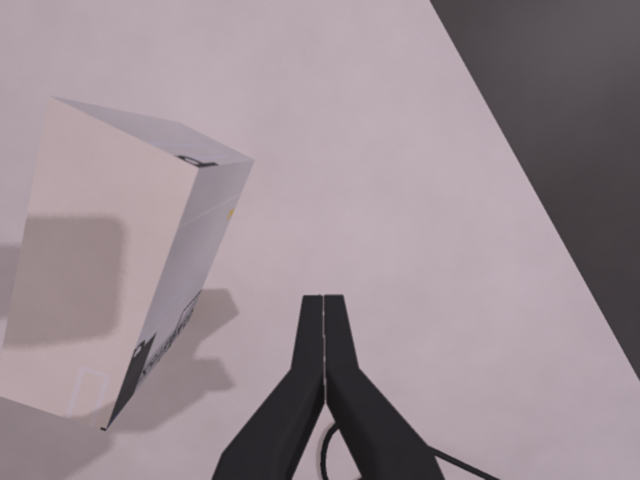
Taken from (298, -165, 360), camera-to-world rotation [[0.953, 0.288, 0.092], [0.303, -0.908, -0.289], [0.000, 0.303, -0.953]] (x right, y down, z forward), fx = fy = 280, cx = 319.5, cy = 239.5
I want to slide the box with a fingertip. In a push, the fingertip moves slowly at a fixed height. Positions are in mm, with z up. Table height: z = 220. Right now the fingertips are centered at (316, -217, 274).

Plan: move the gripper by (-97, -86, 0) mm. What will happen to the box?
It slides, and turns clockwise by about 20° (seen from above).
